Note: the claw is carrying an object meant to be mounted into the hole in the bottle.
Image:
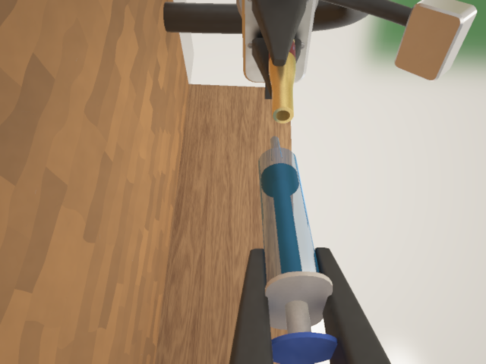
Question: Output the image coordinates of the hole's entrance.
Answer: x=283, y=115

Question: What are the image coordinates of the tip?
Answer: x=274, y=139

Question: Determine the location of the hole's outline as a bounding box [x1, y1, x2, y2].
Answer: [275, 110, 290, 120]

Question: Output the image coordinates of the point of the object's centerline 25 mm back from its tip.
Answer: x=278, y=169

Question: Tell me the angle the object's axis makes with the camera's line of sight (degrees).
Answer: 37

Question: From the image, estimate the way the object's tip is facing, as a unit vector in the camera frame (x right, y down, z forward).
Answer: [-0.01, -0.69, 0.72]

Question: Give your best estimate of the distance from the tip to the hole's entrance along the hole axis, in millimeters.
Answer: 7.0

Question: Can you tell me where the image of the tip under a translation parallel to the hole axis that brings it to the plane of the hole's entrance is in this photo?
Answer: x=274, y=130

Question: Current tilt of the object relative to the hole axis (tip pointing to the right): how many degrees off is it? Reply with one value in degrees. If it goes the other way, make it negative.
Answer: -5

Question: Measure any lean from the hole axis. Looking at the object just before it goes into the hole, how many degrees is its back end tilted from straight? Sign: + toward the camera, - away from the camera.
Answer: +9°

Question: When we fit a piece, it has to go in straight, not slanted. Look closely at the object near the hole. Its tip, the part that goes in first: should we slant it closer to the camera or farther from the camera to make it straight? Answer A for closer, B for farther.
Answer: A

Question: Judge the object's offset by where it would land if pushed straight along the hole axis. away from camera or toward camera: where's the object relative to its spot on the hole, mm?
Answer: away from camera, 10.9 mm

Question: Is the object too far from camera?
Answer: Yes

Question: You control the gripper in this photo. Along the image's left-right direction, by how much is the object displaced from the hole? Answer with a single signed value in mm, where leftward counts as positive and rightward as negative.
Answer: +4.7 mm

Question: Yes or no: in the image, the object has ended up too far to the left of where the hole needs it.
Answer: Yes
